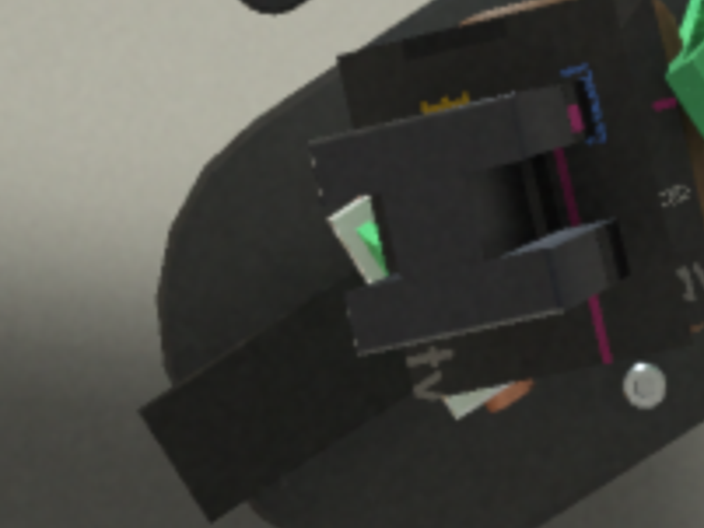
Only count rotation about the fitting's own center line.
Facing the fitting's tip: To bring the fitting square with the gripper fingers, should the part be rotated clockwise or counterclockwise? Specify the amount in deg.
20° counterclockwise
